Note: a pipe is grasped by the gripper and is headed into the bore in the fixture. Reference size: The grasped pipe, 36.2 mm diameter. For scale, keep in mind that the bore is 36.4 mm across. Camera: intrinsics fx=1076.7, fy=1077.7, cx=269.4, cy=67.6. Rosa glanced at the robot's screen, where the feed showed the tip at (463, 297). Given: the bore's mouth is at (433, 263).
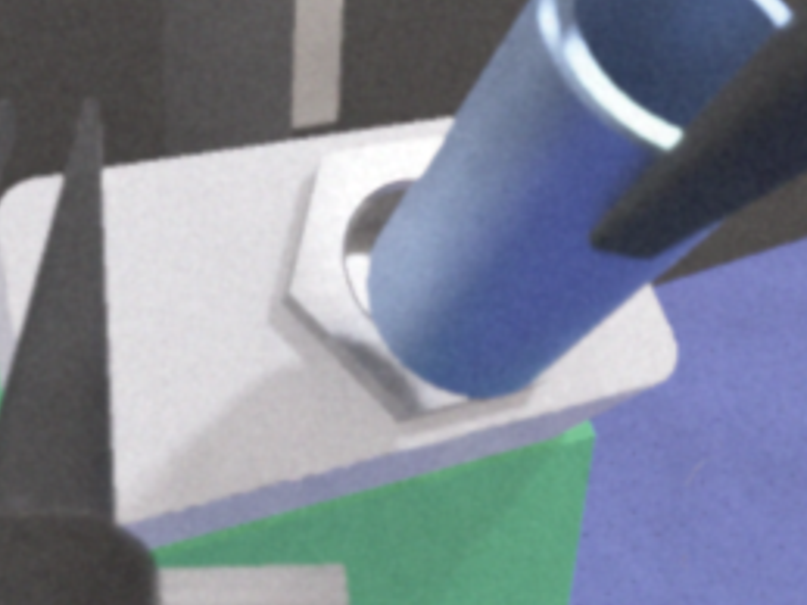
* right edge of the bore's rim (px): (514, 271)
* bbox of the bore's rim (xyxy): [350, 184, 515, 349]
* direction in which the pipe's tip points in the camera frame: [-0.21, 0.57, 0.79]
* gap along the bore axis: 28 mm
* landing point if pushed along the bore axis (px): (408, 347)
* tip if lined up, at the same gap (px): (489, 206)
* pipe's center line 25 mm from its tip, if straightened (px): (525, 242)

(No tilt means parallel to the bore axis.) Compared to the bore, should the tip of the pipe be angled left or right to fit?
Left.

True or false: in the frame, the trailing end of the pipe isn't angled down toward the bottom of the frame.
True

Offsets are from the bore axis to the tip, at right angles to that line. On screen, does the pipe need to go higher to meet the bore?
Yes

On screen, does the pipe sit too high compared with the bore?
No
